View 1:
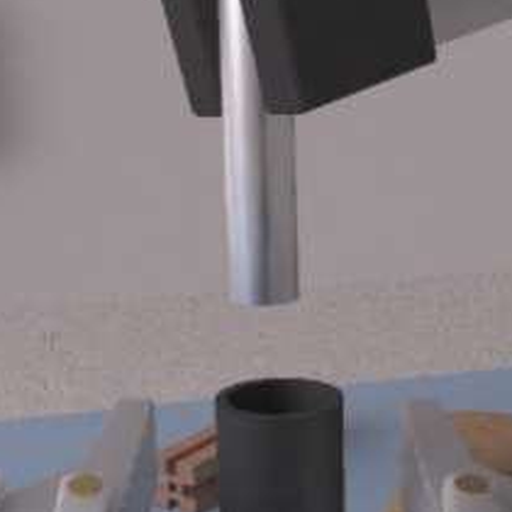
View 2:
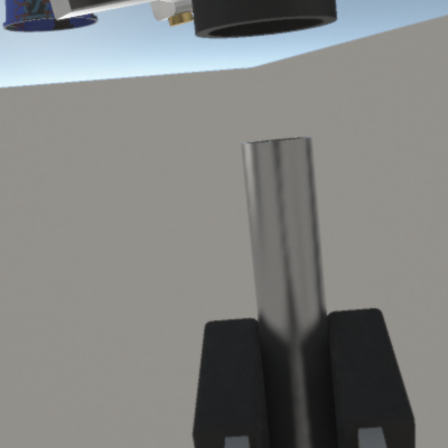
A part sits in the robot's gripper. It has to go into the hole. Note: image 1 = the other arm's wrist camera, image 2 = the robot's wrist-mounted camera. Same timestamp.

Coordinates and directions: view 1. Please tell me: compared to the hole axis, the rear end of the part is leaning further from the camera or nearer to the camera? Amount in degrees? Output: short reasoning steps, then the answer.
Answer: If it were straight, the part would be seen about 78° from end-on
It's seen about 78° from end-on
Its rear end leans 78 - 78 = 0°
Answer: 0°
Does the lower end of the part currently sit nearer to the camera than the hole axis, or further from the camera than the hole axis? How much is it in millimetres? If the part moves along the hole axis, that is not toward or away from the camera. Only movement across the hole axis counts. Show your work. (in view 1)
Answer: View 1: tip at (264, 298), hole at (278, 396)
View 2: tip at (276, 140), hole at (265, 28)
Let g be the gap along the axis, d the offset away from view 1's camera, and s the offset to the right in view 1
s ≈ -1.6 mm
In view 1 it looks 13.6 mm out along the axis: 0.95 g + 0.31 d = 13.6
In view 2 it looks 0.0 mm across the axis (right is positive): -0.8 d + 0.6 s = 0.0
Solving: g = 14.7 mm, d = -1.2 mm
Answer: Nearer, 1.2 mm
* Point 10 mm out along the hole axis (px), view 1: (276, 328)
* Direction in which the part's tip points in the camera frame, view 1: [0.03, 0.98, 0.20]
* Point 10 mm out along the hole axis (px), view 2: (272, 104)
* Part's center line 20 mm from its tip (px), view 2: (289, 284)
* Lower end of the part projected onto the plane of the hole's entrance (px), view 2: (266, 29)
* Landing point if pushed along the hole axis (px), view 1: (267, 399)
